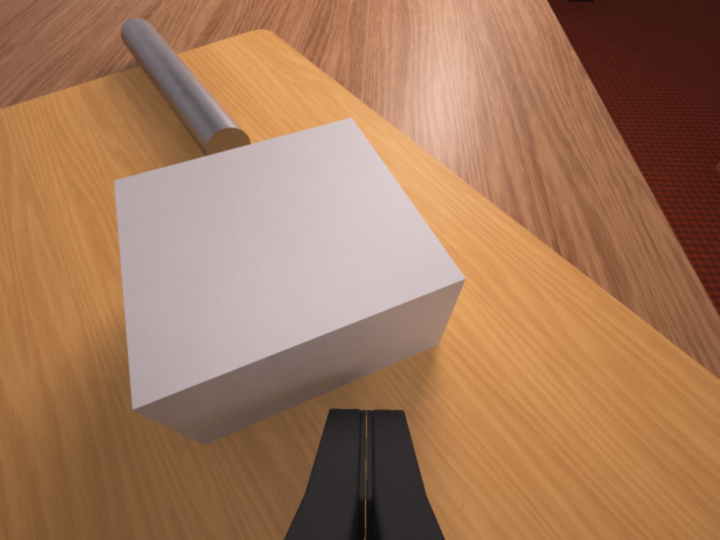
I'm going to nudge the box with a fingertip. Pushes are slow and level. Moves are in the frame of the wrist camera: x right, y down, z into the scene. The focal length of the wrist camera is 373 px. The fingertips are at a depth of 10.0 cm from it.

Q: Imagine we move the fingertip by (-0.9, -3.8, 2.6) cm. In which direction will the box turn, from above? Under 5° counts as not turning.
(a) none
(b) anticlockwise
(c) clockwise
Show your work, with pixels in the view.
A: The push goes from (366, 439) to (339, 291).
In the view, it goes mostly up.
The center of mass is at (284, 266).
The push's line passes right of the center of mass.
Pushing up, right of the center of mass, turns it counterclockwise.
Answer: b
